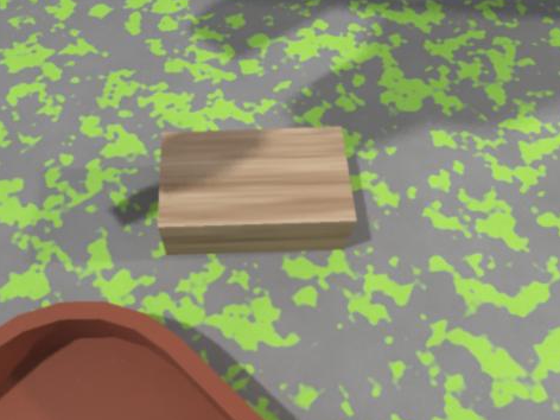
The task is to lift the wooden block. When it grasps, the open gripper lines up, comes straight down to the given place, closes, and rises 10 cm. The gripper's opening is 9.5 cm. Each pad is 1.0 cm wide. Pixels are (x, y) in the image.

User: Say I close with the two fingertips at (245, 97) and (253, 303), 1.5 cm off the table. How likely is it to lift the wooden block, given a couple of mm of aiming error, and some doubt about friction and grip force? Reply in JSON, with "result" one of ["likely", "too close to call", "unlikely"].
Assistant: {"result": "likely"}
